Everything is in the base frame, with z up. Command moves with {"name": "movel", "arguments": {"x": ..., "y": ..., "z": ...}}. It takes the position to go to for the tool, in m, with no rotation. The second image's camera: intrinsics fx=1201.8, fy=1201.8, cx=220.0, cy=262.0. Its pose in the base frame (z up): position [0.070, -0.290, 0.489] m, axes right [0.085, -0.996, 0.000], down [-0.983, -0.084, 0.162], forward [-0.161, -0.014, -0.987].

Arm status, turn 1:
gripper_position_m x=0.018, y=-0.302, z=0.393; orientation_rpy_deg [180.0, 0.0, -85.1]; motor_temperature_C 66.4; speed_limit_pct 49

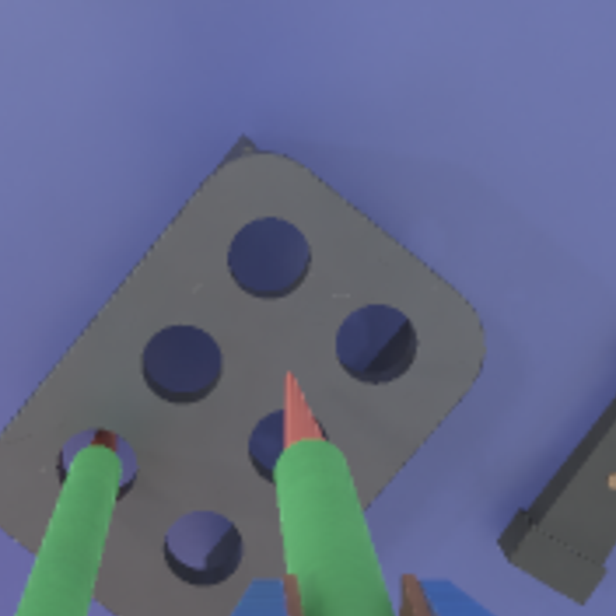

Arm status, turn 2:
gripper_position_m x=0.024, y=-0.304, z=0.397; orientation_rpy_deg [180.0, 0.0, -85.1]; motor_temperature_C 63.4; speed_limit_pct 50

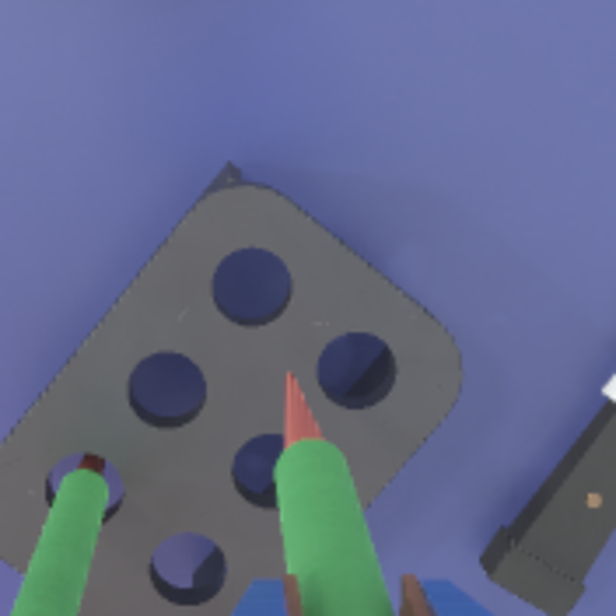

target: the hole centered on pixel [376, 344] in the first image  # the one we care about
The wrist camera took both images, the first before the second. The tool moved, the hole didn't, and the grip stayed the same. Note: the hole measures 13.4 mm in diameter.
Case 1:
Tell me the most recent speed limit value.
50%
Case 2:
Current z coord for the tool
0.397 m
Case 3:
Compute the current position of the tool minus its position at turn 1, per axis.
x=0.006, y=-0.002, z=0.004
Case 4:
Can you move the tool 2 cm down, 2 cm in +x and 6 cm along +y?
{"name": "movel", "arguments": {"x": 0.044, "y": -0.244, "z": 0.377}}
